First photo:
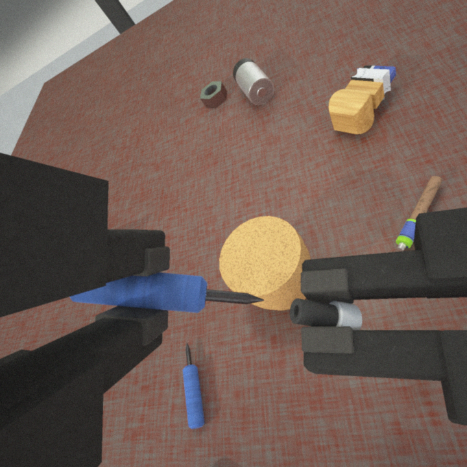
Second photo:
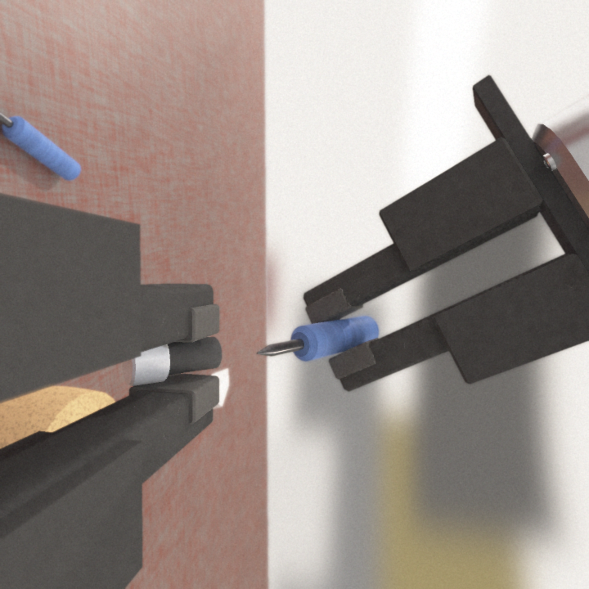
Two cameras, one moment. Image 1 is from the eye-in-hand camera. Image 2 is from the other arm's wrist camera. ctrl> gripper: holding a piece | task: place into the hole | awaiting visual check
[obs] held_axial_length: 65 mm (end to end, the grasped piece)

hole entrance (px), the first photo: (294, 310)
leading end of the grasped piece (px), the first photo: (263, 300)
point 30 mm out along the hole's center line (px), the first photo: (213, 297)
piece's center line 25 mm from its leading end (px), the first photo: (191, 293)
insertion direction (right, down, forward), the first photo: [0.95, 0.21, 0.24]
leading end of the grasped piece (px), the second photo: (257, 353)
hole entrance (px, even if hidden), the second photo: (215, 352)
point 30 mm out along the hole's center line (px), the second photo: (300, 342)
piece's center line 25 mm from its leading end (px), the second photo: (309, 342)
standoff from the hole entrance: 13 mm
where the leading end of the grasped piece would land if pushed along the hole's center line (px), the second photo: (218, 358)
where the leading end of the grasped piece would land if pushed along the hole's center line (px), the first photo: (296, 305)
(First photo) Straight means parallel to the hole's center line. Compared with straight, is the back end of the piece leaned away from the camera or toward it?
Away from the camera
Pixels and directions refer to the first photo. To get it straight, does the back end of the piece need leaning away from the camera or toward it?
Toward the camera
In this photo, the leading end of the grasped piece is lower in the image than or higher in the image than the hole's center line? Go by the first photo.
higher
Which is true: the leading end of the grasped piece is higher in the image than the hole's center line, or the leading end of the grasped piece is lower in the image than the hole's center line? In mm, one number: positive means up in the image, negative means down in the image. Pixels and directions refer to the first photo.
2
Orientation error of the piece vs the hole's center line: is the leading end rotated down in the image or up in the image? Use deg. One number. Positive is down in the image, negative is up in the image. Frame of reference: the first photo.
-4
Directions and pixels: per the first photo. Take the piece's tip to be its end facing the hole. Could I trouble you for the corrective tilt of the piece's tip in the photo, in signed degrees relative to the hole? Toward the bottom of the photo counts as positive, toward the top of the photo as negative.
+4°
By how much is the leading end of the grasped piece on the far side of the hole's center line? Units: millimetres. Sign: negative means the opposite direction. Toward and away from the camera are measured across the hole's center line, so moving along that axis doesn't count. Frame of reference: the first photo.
-1
